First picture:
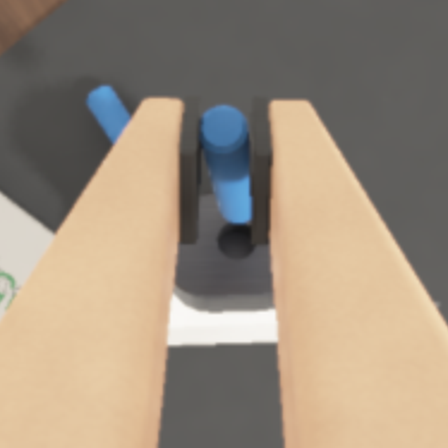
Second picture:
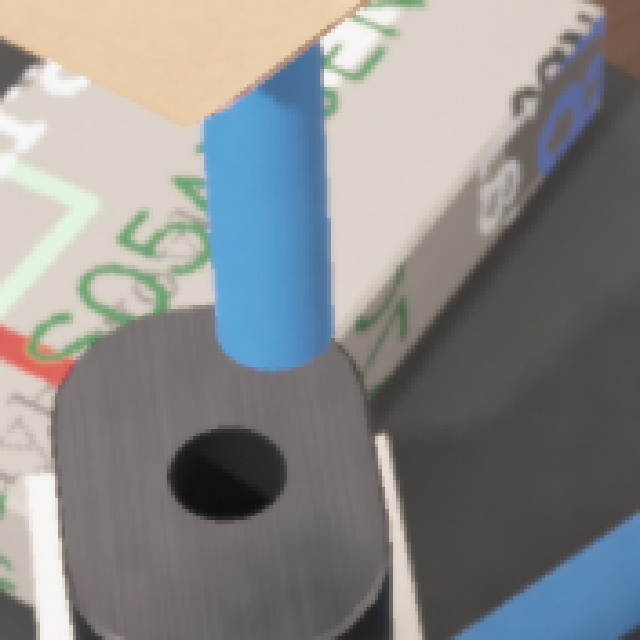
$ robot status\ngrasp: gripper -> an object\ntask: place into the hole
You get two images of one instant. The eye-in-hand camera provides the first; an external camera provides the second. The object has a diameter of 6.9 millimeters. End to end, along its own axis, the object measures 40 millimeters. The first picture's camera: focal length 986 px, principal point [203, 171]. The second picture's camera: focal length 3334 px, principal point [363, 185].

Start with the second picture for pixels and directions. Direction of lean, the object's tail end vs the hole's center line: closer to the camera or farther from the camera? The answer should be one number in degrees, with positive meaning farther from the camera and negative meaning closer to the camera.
+4

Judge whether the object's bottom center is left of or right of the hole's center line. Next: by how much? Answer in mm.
right, 3.5 mm

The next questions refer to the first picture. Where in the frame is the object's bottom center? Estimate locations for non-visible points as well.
[238, 204]

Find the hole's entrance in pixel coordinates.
[237, 240]

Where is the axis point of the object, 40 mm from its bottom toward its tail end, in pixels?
[222, 128]

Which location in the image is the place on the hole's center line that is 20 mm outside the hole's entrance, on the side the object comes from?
[238, 213]

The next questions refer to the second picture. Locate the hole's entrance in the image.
[227, 473]

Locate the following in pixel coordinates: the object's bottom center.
[276, 337]

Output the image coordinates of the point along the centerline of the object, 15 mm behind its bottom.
[264, 145]

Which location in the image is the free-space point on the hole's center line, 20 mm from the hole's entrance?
[210, 253]

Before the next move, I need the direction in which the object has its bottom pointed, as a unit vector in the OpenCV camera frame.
[0.02, 0.74, 0.68]

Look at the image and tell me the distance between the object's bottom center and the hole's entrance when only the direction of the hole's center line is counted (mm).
12.4 mm

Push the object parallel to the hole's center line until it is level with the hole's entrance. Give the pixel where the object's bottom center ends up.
[284, 470]

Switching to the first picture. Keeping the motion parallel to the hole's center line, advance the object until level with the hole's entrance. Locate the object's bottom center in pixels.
[237, 222]
